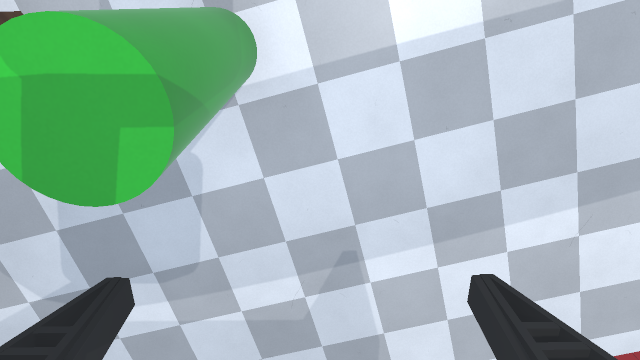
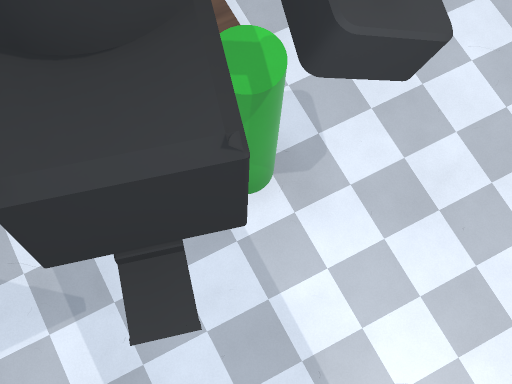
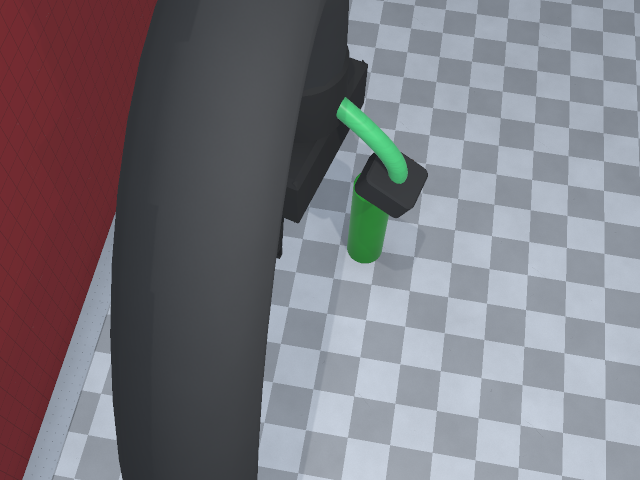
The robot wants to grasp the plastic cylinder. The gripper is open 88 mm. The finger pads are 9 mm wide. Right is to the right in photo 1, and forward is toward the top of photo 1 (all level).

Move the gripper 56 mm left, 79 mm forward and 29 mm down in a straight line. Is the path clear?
Yes
